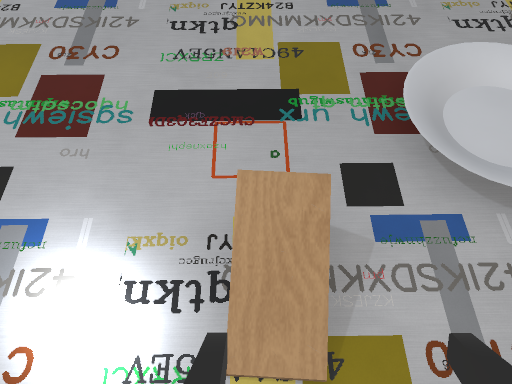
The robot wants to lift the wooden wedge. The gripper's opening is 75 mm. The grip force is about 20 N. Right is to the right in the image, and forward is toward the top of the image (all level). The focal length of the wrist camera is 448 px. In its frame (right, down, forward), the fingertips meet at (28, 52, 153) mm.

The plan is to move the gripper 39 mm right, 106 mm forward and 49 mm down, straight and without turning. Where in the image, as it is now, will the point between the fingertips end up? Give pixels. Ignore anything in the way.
(372, 186)

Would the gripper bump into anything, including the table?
Yes

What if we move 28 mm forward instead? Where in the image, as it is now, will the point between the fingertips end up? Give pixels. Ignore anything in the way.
(329, 270)
